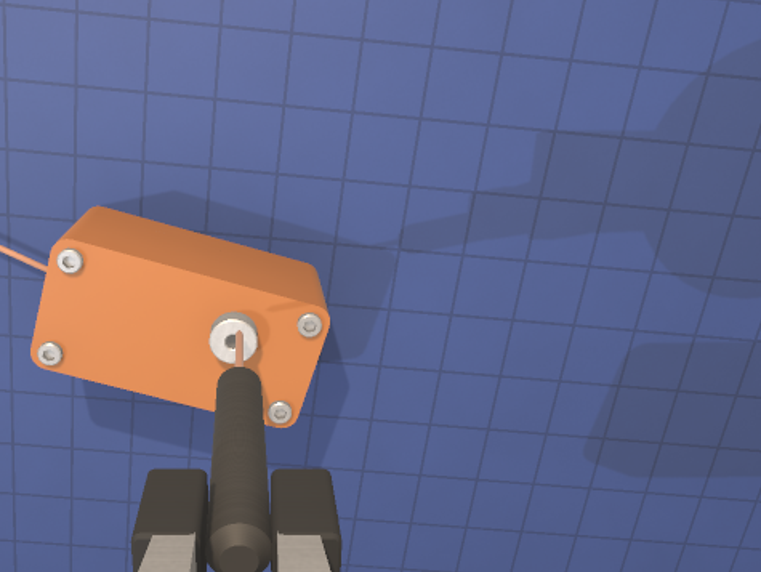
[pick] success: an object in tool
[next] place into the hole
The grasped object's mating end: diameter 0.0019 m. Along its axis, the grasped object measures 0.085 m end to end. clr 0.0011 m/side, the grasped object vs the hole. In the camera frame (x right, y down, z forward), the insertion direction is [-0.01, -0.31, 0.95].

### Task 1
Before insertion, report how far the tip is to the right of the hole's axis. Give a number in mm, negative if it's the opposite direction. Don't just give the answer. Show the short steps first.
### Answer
Tip at (239, 330), hole at (233, 342)
Gap along the axis ≈ 5.0 mm
Pushed straight in, it lands at (239, 322)
Its miss has a component of 5.2 px to the right
Scale that way ≈ 3.82 px/mm
Offset = 5.2 / 3.82 = 1.4 mm
So: +1.4
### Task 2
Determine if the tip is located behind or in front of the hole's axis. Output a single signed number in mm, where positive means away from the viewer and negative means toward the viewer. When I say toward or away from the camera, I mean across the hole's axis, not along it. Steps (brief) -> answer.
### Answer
Tip at (239, 330), hole at (233, 342)
Gap along the axis ≈ 5.0 mm
Pushed straight in, it lands at (239, 322)
Its miss has a component of 20.1 px toward the viewer
Scale that way ≈ 3.52 px/mm
Offset = 20.1 / 3.52 = 5.7 mm
So: -5.7
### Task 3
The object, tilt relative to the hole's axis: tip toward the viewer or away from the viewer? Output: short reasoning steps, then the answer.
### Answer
Tip at (239, 330)
50 mm back along its center line: (239, 430)
If it were straight, that would be at (233, 436)
The difference has a component of 6.2 px toward the viewer
At about 4.73 px/mm, that's 6.2 / 4.73 = 1.3 mm
Its back end leans asin(1.3 / 50) = 1° that way, so its tip points away from the viewer
So: away
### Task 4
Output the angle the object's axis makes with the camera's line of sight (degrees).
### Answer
22
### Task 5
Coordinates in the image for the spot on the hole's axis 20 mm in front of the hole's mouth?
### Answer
(230, 377)
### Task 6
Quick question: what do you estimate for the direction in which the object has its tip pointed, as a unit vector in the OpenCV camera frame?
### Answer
[-0.03, -0.29, 0.96]
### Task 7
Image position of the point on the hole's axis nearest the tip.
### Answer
(232, 350)
